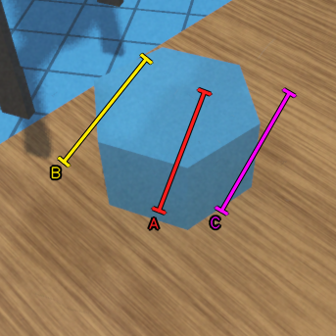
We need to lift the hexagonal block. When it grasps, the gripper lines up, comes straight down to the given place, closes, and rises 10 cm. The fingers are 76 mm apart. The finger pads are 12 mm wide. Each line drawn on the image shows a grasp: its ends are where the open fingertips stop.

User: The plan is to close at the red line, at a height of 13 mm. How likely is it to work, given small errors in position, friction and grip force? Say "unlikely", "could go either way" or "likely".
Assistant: likely
